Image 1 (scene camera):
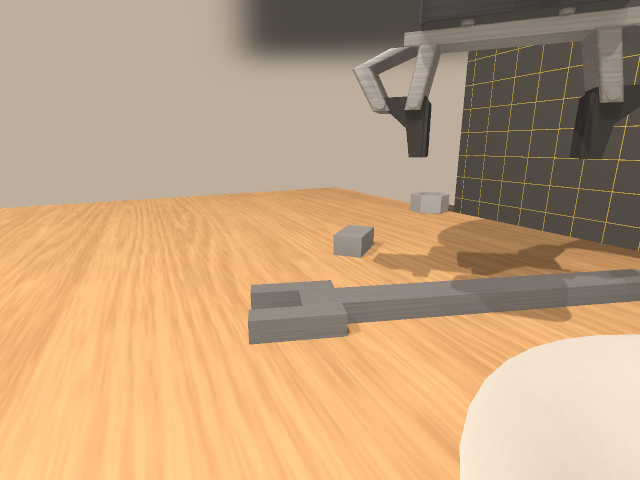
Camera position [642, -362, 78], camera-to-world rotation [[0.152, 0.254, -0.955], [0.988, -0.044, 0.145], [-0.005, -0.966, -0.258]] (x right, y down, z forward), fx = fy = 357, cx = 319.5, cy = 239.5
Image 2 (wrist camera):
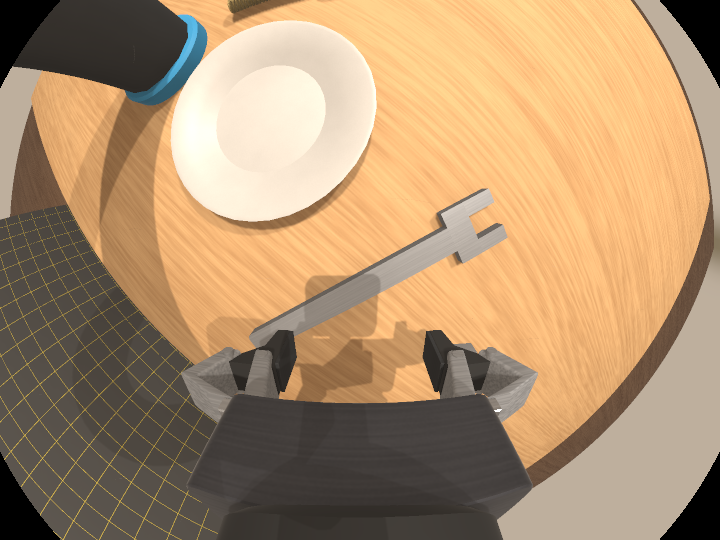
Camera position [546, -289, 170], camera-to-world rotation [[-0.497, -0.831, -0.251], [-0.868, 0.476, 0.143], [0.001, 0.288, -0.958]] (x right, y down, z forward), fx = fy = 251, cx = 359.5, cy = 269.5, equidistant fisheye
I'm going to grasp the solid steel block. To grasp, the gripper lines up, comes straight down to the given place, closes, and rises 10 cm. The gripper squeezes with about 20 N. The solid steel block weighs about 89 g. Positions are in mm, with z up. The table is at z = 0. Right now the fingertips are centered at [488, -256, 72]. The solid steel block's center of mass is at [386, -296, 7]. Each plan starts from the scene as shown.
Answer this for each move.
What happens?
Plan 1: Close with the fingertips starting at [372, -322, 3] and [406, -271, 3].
It's held firmly, and lifts cleanly.
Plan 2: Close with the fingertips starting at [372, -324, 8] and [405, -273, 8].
It's held firmly, and lifts cleanly.
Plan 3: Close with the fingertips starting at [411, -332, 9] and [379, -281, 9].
A finger hits the solid steel block on the way in.
